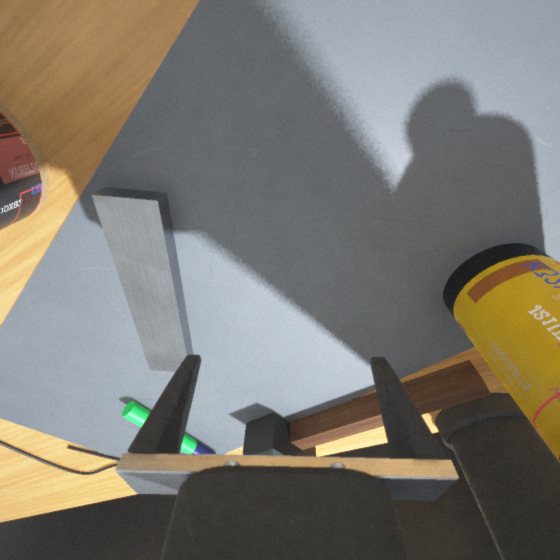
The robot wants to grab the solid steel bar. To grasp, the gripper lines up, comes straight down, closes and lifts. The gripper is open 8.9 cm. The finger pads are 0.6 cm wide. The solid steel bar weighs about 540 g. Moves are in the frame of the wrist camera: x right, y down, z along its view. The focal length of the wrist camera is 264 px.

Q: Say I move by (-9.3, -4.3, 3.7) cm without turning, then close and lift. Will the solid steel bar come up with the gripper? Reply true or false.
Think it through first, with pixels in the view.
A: Open fingertips: (78, 277) and (210, 278)
Their height above the table: 0.8 cm
Way in: clear.
The fingers overlap it by 0.6 cm from their tips.
Width at the pads: 3.4 cm
Once gripped, the pads press on it head-on.
Weight: about 540 g
Center of mass: (156, 299), 2.0 cm horizontally from the middle of where it's gripped
The pads can hold that.
Answer: true
